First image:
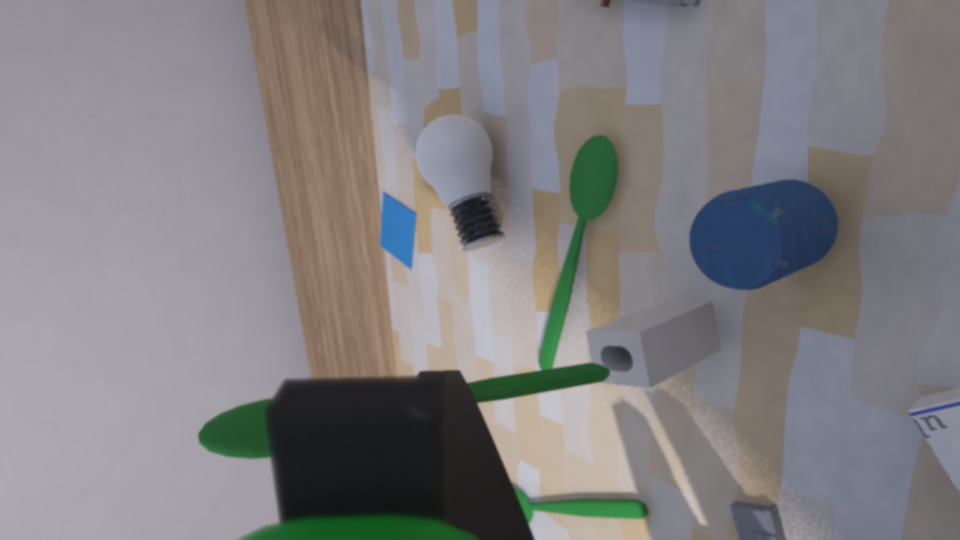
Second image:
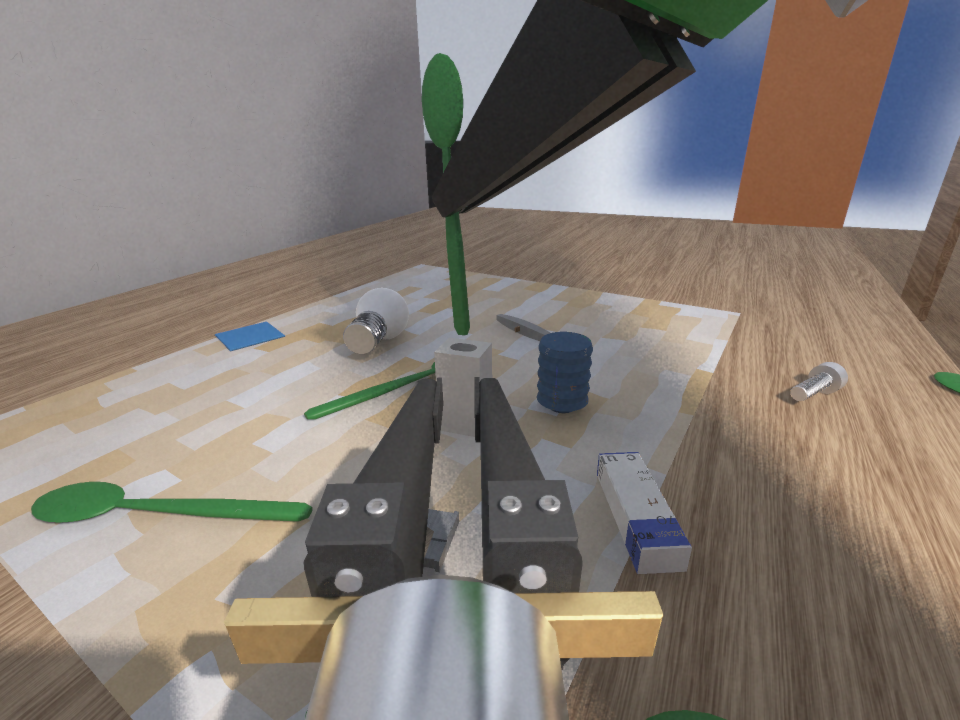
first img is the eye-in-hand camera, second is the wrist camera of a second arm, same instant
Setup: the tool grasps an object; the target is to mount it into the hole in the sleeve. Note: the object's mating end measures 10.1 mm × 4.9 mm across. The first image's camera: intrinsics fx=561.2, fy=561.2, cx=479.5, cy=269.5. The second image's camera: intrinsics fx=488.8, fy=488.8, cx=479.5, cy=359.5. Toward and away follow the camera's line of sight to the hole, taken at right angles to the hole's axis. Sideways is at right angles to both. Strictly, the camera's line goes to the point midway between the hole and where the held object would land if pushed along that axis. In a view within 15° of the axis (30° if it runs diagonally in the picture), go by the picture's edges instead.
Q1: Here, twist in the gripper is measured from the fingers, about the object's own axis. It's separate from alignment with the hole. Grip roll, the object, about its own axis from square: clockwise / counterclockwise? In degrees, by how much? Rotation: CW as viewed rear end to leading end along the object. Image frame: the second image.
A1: clockwise, 3°
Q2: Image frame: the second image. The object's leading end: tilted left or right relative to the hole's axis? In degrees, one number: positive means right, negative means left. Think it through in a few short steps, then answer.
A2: Leading end at [462, 334]
50 mm back along its center line: [454, 239]
If it were straight, that would be at [459, 241]
The difference has a component of 4.9 px left
At about 1.97 px/mm, that's 4.9 / 1.97 = 2.5 mm
Its rear end leans asin(2.5 / 50) = 3° that way, so its leading end points right
Answer: 3
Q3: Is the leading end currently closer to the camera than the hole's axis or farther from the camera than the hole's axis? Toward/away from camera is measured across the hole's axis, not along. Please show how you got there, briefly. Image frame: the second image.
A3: The second image: leading end at [462, 334], hole at [463, 347]
The first image: leading end at [604, 370], hole at [616, 358]
Let g be the gap along the axis, d the offset away from the second image's camera, and s the offset to the right in the second image
s ≈ -0.1 mm
In the second image it looks 6.9 mm out along the axis: 0.91 g + 0.41 d = 6.9
In the first image it looks 2.2 mm across the axis (down is positive): -1.0 d - 0.01 s = 2.2
Solving: g = 8.6 mm, d = -2.2 mm
Answer: closer
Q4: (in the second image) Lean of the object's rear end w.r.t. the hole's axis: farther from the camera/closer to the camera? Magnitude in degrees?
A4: farther, 11°
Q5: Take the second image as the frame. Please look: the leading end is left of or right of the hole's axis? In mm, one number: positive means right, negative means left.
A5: -0.1
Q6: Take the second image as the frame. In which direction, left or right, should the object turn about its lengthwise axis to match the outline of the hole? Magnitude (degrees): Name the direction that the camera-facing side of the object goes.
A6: right, 21°
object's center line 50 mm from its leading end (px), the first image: [490, 389]
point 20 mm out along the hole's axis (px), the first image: [581, 374]
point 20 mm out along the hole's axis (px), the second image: [462, 313]
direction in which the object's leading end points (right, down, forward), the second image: [0.08, 0.97, 0.25]
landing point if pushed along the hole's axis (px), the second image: [463, 348]
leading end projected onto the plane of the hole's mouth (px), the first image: [618, 364]
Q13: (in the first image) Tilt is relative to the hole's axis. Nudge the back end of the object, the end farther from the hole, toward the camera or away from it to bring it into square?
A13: Toward the camera
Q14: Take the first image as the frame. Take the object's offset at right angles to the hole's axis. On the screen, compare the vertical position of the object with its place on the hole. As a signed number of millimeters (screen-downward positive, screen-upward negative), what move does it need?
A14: -2.2 mm
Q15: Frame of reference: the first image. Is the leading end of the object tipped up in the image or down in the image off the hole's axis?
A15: down
